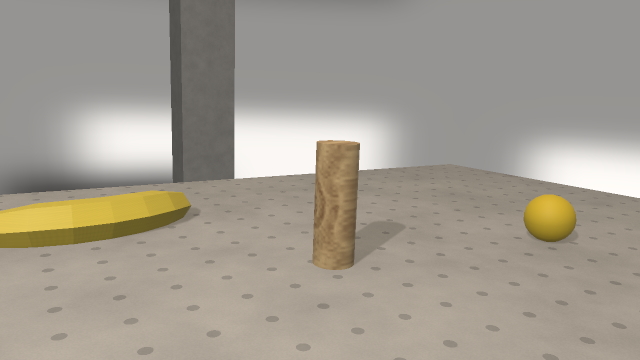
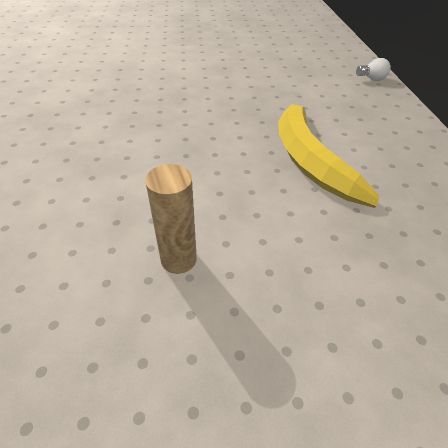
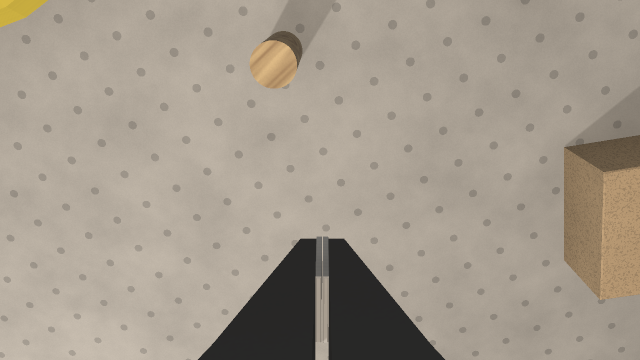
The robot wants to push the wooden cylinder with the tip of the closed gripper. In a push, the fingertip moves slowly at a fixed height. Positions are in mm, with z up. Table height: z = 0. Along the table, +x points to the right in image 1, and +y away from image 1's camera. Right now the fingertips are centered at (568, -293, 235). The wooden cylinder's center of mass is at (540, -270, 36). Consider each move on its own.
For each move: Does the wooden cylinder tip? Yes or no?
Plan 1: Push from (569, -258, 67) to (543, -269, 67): Yes
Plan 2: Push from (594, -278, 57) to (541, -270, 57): Yes
